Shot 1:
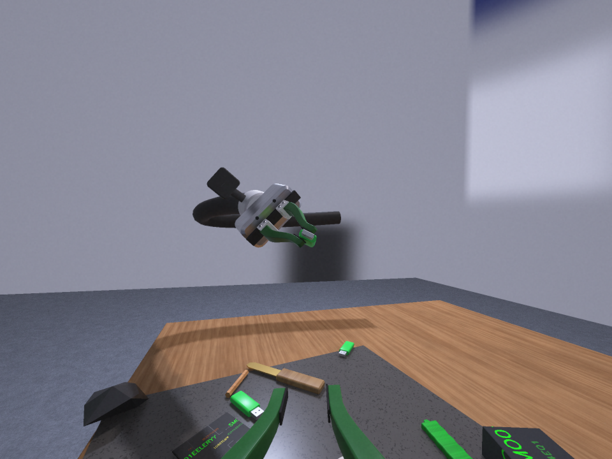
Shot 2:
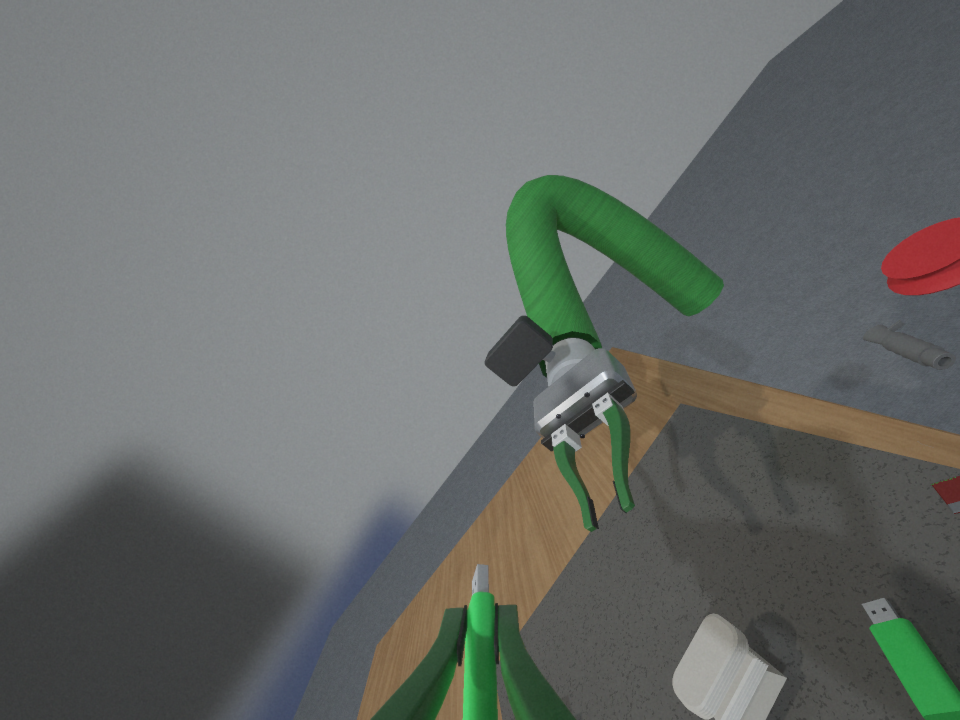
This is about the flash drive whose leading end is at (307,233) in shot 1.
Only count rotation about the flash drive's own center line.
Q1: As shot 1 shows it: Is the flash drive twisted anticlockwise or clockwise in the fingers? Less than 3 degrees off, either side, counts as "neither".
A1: Anticlockwise
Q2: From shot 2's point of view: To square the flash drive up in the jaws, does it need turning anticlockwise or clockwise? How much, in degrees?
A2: Anticlockwise, 16 degrees
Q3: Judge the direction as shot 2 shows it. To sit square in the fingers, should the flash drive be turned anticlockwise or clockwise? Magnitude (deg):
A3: Anticlockwise, 16 degrees
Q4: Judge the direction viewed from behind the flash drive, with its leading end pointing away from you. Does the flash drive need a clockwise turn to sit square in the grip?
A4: No
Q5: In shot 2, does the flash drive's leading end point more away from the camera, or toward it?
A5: Away
